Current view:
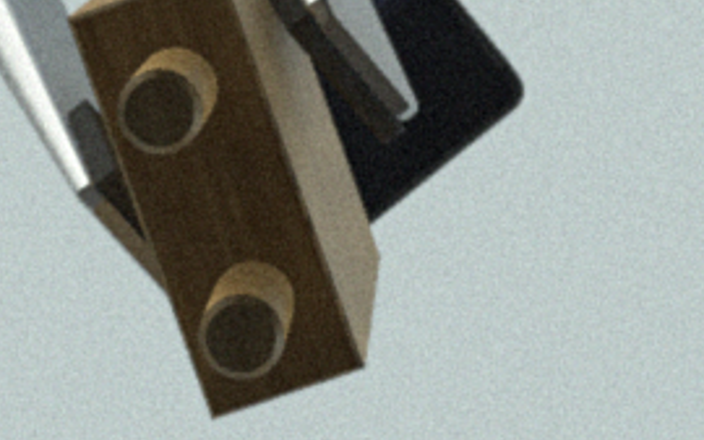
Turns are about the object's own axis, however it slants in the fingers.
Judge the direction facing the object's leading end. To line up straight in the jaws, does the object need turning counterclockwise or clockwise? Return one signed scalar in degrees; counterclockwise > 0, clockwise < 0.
19
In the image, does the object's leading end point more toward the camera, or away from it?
toward
